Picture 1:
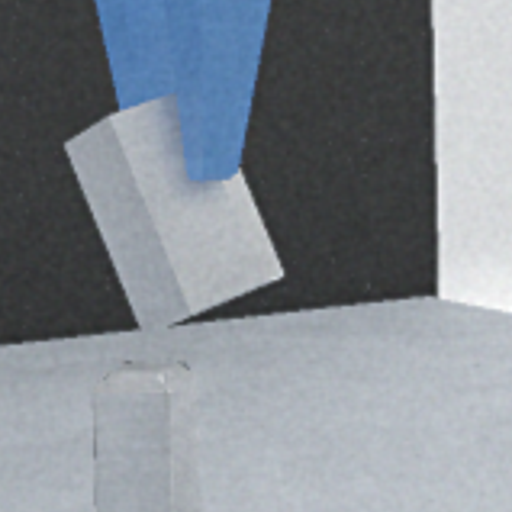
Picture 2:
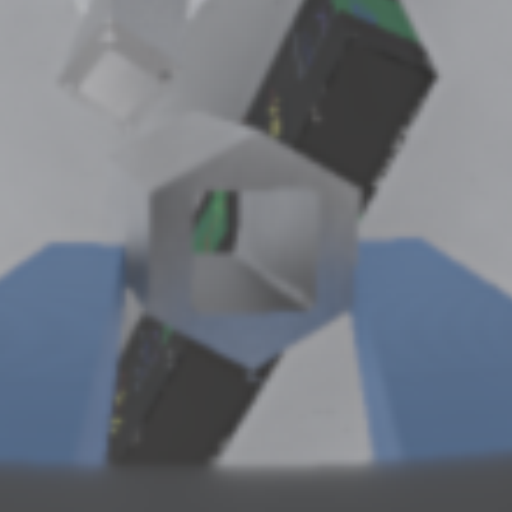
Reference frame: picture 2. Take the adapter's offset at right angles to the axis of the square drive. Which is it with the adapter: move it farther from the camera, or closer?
Move it closer to the camera, 9.6 mm.
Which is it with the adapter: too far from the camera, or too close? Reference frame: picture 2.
Too far from the camera, 9.6 mm.
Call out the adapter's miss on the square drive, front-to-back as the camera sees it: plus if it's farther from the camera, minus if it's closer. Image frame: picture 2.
+9.6 mm
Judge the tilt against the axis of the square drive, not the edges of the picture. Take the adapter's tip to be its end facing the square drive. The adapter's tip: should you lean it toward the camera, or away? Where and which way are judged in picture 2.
toward
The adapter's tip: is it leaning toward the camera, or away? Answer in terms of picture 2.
away
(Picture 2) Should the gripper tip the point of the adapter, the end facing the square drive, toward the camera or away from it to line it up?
Toward the camera
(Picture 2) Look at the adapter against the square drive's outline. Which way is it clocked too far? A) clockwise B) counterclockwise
B
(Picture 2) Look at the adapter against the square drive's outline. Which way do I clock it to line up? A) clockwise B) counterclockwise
A
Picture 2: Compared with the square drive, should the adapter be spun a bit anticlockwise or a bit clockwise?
clockwise
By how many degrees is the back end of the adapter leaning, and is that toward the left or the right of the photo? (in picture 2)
10°, toward the right.
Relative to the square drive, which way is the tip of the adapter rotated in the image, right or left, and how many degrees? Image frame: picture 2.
Left, 10 degrees
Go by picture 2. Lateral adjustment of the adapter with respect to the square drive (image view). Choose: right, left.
Left
